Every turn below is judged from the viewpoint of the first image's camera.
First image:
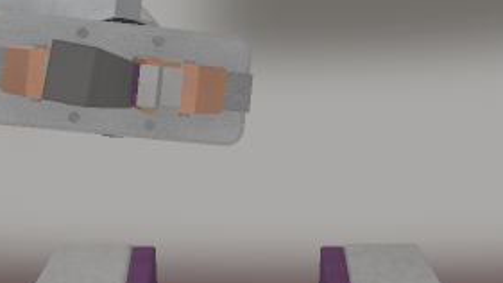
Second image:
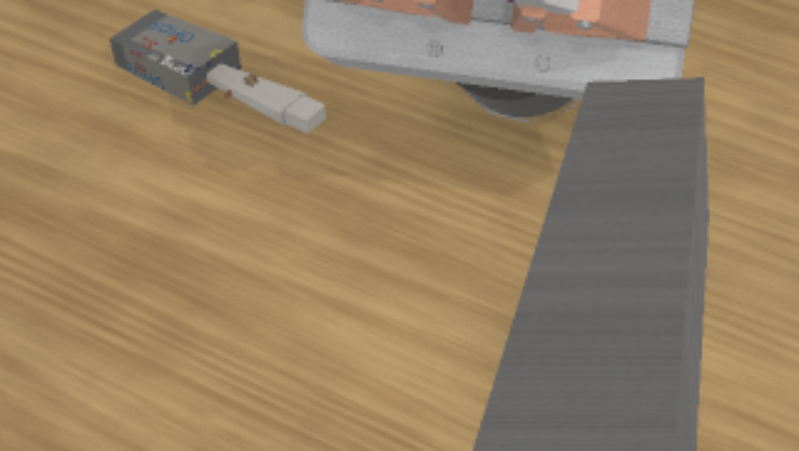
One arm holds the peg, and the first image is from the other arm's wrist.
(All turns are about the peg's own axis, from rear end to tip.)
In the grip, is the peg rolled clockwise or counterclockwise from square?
clockwise
